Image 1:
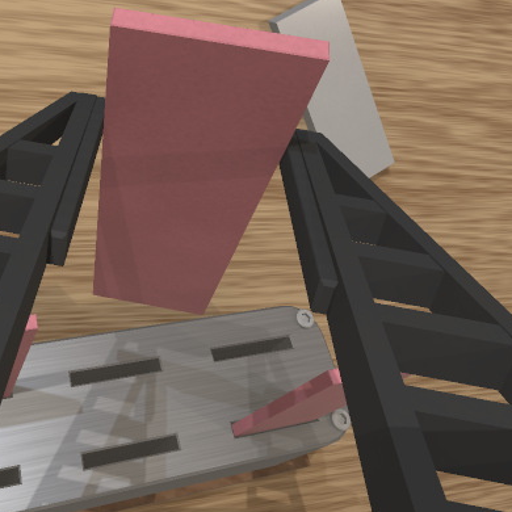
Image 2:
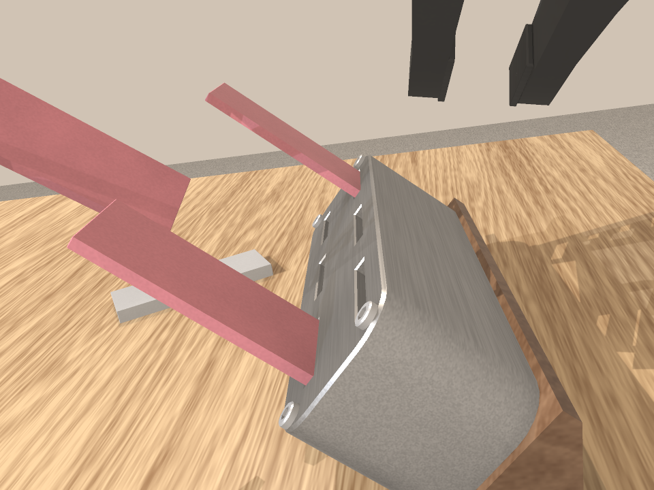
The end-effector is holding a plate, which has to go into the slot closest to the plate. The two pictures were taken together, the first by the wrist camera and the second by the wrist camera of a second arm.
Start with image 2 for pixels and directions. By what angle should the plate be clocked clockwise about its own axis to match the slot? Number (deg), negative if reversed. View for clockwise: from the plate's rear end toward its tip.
-21

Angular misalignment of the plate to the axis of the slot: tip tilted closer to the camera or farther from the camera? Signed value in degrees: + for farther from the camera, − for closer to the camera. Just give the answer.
9

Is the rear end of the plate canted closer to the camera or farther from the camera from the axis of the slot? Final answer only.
Closer

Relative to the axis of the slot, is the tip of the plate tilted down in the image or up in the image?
Up

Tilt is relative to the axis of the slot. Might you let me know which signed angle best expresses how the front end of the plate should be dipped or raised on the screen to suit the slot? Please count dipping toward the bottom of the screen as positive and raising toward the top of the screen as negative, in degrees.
+4°

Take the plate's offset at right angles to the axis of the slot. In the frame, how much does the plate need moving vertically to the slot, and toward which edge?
5.4 mm, toward the top edge
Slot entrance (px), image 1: x=116, y=371
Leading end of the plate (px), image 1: x=148, y=299
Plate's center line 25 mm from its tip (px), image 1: x=158, y=260
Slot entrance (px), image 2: x=320, y=276
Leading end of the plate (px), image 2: x=178, y=209
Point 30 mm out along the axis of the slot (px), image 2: x=236, y=224
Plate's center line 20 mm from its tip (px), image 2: x=114, y=177
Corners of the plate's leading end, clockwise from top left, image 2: x=191, y=178, x=167, y=237, x=163, y=244, x=187, y=184
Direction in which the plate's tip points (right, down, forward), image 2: [0.83, 0.44, 0.32]
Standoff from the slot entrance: 47.0 mm
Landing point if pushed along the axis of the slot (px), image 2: x=311, y=290
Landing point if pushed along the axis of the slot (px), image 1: x=107, y=353
